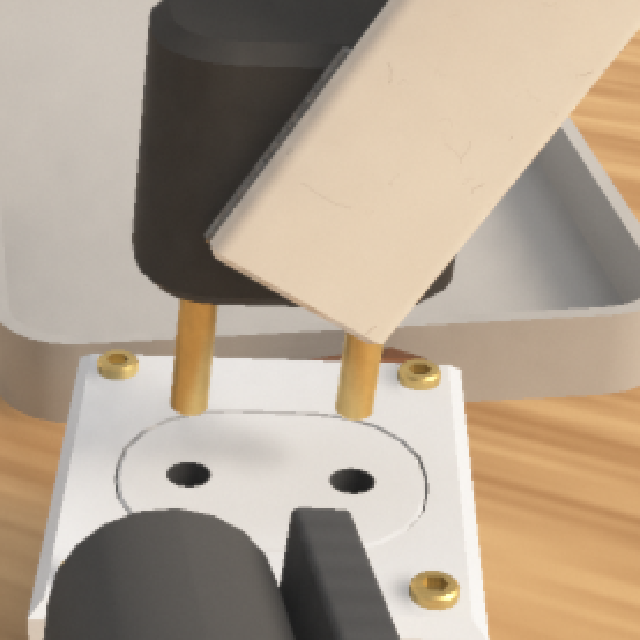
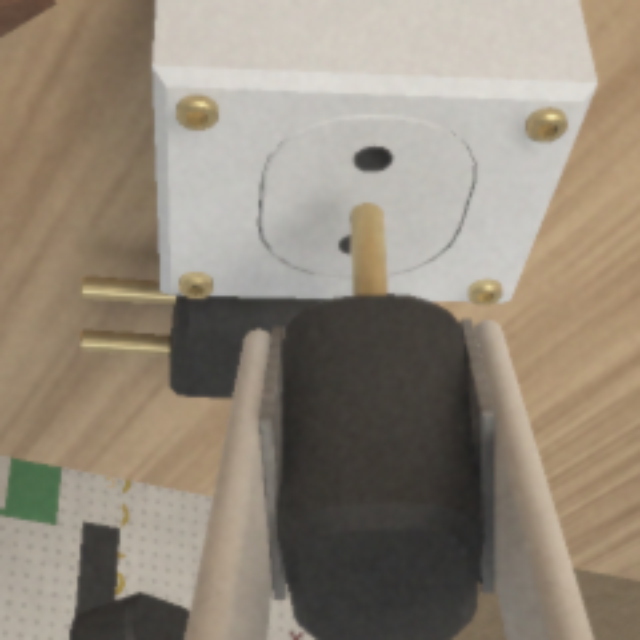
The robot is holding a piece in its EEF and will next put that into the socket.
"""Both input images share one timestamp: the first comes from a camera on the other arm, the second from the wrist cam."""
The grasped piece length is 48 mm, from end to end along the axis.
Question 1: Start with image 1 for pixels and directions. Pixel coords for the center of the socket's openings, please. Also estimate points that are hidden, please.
(269, 477)
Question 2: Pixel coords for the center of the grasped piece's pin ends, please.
(270, 410)
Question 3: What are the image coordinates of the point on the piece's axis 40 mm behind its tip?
(310, 85)
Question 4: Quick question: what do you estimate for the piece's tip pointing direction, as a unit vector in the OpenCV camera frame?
[-0.03, 0.86, 0.50]
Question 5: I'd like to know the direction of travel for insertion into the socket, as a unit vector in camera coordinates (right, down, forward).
[0.05, 0.85, 0.52]
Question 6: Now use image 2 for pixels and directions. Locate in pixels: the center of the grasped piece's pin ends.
(368, 259)
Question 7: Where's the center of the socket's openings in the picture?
(364, 204)
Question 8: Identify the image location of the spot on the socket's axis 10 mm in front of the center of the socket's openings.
(368, 262)
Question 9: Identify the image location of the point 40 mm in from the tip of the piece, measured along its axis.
(380, 529)
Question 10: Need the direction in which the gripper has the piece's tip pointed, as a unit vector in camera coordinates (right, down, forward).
[0.00, -0.78, 0.62]
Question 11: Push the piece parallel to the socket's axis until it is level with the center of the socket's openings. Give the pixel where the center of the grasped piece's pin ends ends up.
(365, 204)
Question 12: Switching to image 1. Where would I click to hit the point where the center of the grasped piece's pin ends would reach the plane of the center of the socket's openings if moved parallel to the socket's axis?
(268, 478)
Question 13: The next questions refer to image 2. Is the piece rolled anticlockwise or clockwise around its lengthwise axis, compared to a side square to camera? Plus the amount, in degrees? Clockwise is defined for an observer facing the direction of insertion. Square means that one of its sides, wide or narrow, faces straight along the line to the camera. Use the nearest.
0°
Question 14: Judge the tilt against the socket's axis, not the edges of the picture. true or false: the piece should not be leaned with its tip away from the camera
true
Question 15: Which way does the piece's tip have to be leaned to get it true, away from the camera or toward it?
Toward
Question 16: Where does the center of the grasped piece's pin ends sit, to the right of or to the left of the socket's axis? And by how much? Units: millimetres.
Right, 0.1 mm
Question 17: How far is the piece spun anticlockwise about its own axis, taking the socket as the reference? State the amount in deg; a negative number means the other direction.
9
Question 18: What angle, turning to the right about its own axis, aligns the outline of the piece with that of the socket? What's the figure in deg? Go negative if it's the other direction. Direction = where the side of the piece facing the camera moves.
9
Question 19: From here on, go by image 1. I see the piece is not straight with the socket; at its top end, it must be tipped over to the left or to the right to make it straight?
It must be tipped to the left.
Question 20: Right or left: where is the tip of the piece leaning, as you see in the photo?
left
